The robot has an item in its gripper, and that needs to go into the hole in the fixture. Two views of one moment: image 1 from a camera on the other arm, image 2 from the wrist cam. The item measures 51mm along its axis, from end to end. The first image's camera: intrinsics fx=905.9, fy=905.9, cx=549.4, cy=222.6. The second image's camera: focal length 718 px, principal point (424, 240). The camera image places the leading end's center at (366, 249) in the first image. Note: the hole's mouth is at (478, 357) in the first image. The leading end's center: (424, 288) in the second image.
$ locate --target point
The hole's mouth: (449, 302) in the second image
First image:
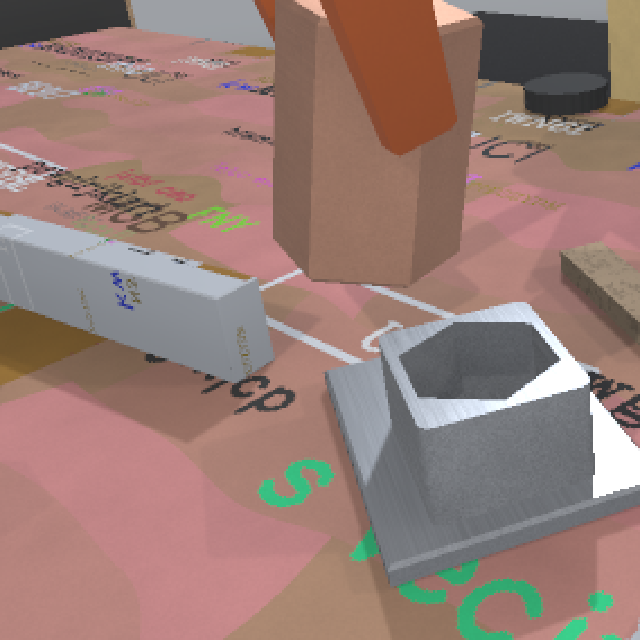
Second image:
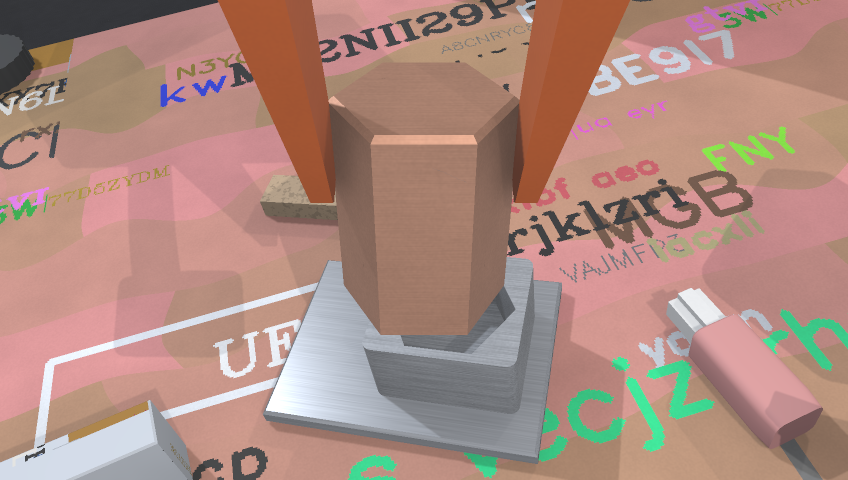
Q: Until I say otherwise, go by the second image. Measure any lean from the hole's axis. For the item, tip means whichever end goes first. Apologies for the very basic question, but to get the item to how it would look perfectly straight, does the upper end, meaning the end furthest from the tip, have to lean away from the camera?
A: No

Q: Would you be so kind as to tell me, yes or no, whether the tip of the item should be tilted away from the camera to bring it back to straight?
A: Yes

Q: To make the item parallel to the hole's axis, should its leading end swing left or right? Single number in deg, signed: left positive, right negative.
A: -9

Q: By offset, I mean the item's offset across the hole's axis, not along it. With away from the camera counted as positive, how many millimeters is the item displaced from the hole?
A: -21.1 mm

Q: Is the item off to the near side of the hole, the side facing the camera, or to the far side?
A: near

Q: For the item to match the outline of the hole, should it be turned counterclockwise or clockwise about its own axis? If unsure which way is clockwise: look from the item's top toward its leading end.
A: clockwise

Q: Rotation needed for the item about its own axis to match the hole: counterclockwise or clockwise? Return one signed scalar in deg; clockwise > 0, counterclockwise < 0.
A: 14

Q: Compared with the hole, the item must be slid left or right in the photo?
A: Right

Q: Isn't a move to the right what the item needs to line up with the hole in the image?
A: Yes
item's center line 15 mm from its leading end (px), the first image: (370, 184)
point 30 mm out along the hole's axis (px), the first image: (465, 241)
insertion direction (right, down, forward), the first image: [0.07, 0.92, 0.39]
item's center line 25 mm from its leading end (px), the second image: (424, 204)
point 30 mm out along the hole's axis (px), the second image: (438, 233)
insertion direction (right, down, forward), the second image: [0.13, 0.68, 0.72]
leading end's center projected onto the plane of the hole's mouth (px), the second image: (439, 365)
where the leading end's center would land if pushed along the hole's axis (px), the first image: (388, 385)
